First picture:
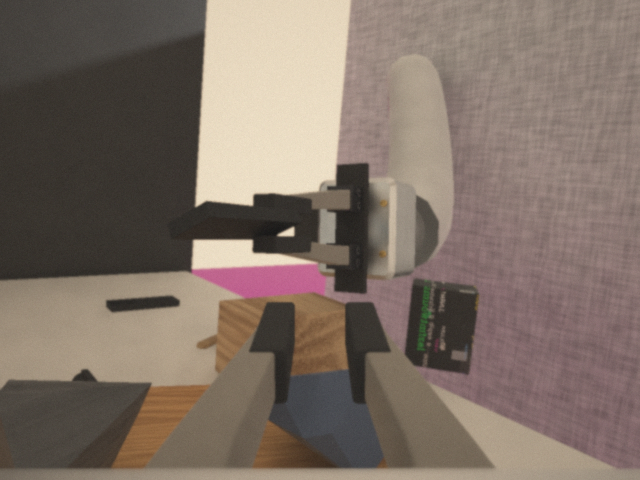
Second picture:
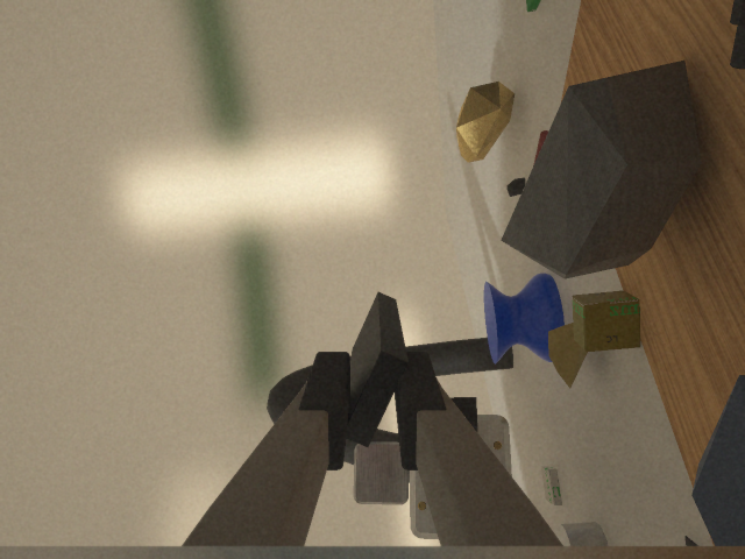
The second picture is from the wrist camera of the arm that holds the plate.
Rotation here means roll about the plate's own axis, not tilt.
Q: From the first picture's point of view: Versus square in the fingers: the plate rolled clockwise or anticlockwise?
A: Anticlockwise
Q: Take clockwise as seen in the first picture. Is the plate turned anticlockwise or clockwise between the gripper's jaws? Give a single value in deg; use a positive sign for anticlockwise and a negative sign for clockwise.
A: +24
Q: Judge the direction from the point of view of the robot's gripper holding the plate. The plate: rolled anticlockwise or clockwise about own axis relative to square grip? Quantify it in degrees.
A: Clockwise, 24 degrees
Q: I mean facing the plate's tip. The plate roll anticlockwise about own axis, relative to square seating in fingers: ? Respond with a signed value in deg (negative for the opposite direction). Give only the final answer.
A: +24
